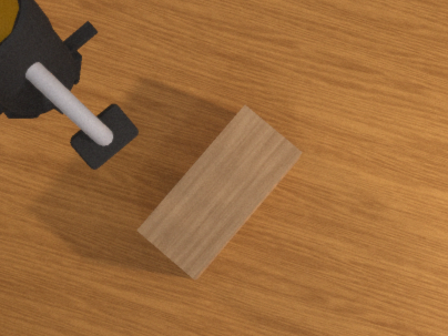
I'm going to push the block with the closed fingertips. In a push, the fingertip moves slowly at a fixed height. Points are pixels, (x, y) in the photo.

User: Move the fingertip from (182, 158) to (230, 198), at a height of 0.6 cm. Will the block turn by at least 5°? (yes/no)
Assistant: yes
